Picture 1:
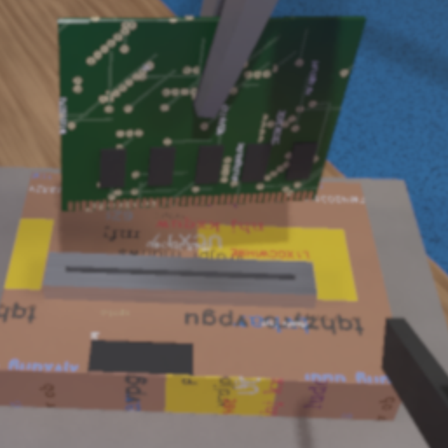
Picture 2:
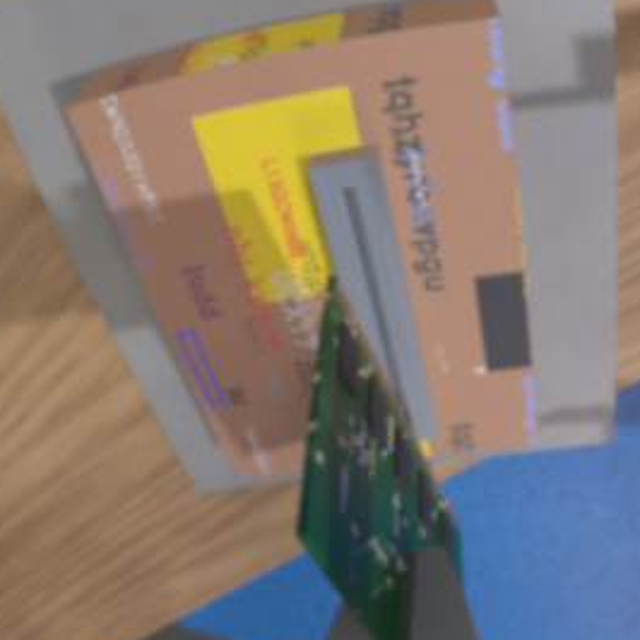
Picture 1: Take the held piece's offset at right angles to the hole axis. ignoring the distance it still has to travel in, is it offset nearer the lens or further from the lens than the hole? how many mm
nearer the lens, 5.4 mm
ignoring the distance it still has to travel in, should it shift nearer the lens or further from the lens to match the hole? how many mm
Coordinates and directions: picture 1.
further from the lens, 5.4 mm
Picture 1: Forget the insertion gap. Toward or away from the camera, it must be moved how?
Away from the camera
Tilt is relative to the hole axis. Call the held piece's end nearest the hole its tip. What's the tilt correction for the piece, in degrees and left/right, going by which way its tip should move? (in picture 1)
3° right
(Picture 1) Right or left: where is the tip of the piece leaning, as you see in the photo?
left
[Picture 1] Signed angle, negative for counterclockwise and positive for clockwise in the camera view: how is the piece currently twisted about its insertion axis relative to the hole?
-10°
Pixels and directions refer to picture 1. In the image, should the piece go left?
Yes
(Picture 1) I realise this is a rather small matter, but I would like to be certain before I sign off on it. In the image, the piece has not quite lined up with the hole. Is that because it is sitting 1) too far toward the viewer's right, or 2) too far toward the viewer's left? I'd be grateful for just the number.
1
